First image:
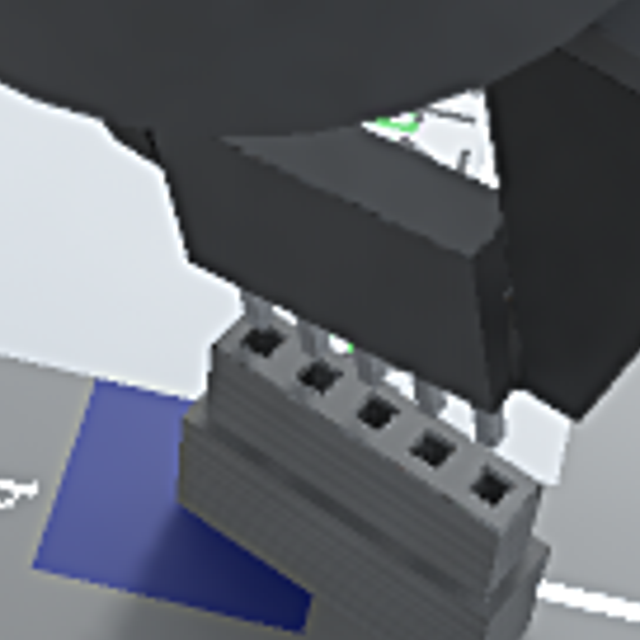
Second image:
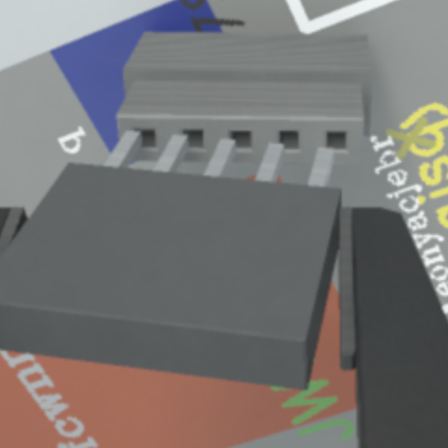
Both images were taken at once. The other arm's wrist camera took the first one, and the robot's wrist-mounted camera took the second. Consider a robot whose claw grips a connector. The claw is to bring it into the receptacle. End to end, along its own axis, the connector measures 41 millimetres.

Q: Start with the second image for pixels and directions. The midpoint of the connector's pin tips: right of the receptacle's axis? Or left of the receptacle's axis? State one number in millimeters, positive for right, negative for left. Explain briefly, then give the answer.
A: Leading end at (228, 145), receptacle at (240, 140)
Gap along the axis ≈ 4.0 mm
Pushed straight in, it lands at (231, 133)
Its miss has a component of 10.9 px left
Scale that way ≈ 6.02 px/mm
Offset = 10.9 / 6.02 = 1.8 mm
=> -1.8
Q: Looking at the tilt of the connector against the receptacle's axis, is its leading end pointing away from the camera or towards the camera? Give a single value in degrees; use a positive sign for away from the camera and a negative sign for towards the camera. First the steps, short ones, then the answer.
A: If it were straight, the connector would be seen about 29° from end-on
It's seen about 39° from end-on
Its tail end leans 39 - 29 = 10° away from the camera, so its leading end points towards the camera
=> -10
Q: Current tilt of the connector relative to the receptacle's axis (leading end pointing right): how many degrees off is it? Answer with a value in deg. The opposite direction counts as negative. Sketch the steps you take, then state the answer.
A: Leading end at (228, 145)
30 mm back along its center line: (168, 278)
If it were straight, that would be at (202, 257)
The difference has a component of 29.9 px left
At about 7.76 px/mm, that's 29.9 / 7.76 = 3.9 mm
Its tail end leans asin(3.9 / 30) = 7° that way, so its leading end points right
=> 7
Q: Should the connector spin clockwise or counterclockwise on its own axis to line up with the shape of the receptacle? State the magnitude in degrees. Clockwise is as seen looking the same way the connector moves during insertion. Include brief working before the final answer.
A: Across its leading end, its midline runs from (127, 136) to (333, 154)
Matched to the receptacle, that would run from (127, 135) to (333, 156)
So it's rolled about 1° counterclockwise
=> Clockwise, 1°
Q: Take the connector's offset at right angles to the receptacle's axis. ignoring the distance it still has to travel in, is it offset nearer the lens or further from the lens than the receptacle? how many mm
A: nearer the lens, 0.9 mm
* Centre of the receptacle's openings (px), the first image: (375, 412)
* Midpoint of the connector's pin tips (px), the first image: (374, 378)
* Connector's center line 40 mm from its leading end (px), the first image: (329, 157)
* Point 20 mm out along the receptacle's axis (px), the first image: (392, 308)
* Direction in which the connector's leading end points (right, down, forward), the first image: [0.15, 0.58, 0.80]
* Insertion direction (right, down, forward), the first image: [-0.05, 0.59, 0.81]
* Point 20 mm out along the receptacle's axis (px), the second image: (227, 206)
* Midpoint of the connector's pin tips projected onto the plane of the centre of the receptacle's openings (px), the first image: (370, 398)
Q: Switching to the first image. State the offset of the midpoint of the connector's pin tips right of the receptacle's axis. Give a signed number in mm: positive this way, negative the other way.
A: -0.8
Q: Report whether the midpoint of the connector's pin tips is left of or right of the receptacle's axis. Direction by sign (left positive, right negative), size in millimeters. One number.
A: 0.8
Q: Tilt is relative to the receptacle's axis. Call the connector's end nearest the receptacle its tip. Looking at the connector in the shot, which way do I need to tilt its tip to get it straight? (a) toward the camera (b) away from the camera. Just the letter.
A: a
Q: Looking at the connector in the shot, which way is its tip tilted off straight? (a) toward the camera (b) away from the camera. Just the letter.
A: b
